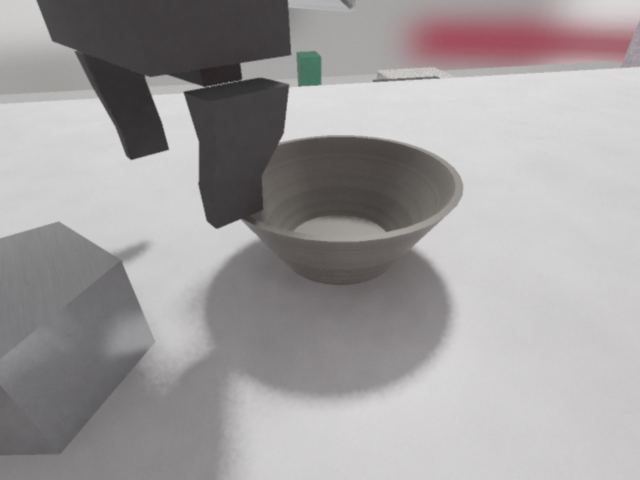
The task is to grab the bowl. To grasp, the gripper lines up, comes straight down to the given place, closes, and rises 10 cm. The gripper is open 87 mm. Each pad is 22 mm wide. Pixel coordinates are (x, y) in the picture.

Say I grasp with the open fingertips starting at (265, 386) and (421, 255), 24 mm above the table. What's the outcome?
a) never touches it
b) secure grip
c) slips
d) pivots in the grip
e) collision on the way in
e
